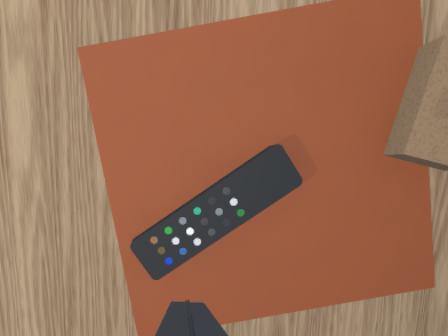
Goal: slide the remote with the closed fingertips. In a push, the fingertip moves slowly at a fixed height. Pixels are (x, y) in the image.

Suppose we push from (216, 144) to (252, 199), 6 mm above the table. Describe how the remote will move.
It slides, and turns clockwise by about 25° (seen from above).
